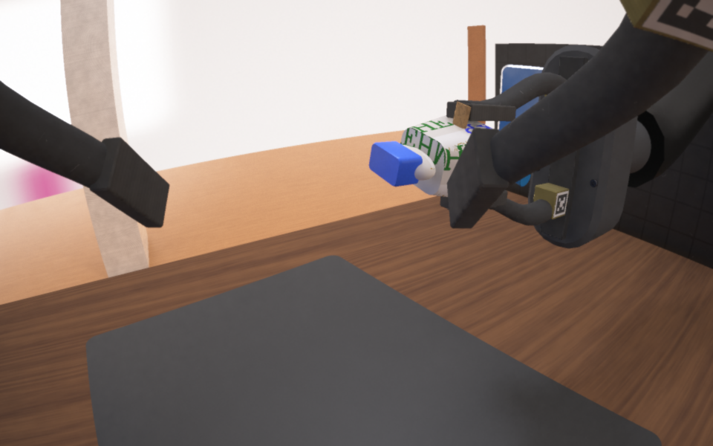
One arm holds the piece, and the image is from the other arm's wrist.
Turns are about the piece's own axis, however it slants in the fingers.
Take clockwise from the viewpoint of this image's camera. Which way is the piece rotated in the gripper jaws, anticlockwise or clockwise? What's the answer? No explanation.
Clockwise

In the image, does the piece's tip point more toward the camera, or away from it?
Toward
